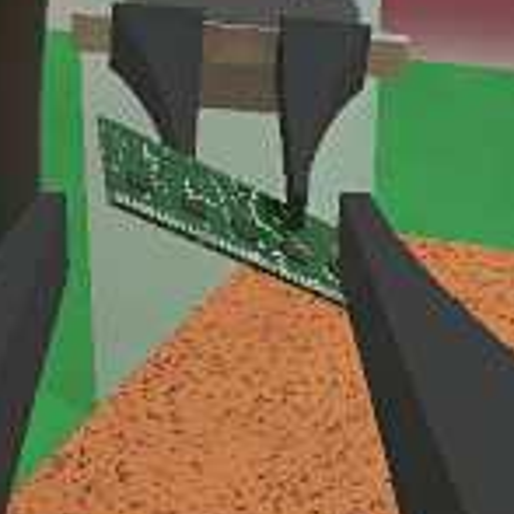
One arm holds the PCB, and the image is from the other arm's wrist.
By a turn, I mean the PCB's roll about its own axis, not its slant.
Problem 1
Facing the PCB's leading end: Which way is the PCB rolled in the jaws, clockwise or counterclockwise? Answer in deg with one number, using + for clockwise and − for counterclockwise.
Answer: +26.8

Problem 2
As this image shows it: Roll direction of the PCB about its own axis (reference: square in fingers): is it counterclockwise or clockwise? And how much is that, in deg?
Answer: Clockwise, 26.8°
